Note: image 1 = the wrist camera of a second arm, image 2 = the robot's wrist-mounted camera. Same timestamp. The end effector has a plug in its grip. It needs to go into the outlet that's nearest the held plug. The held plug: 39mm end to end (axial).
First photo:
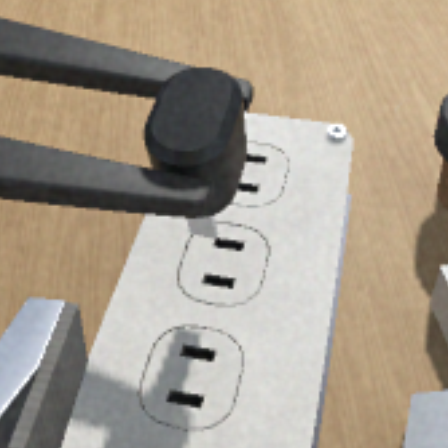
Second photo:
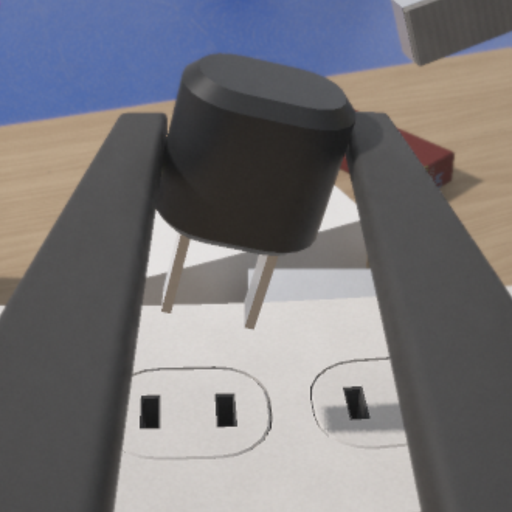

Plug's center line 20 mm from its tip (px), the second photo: [239, 201]
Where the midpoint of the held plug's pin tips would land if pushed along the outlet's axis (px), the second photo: [210, 416]
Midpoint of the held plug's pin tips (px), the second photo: [207, 310]
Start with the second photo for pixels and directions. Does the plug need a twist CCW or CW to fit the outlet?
It needs a 3° twist CCW.
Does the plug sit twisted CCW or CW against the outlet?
It sits twisted 3° CW.
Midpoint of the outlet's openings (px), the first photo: [223, 262]
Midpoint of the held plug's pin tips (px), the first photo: [211, 211]
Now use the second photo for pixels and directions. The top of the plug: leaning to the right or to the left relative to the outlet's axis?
Right
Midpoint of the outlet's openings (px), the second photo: [188, 411]
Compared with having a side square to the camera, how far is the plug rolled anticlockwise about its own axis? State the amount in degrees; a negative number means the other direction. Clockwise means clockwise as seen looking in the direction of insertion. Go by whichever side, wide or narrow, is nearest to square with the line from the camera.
8
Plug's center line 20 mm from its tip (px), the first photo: [202, 163]
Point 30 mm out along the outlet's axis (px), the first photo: [220, 180]
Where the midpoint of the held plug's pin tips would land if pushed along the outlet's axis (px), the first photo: [215, 272]
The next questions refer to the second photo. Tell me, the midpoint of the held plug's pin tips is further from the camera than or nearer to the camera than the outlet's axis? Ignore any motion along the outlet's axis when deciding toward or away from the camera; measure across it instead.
Nearer
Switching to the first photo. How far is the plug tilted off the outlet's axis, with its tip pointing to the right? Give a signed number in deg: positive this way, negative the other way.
4
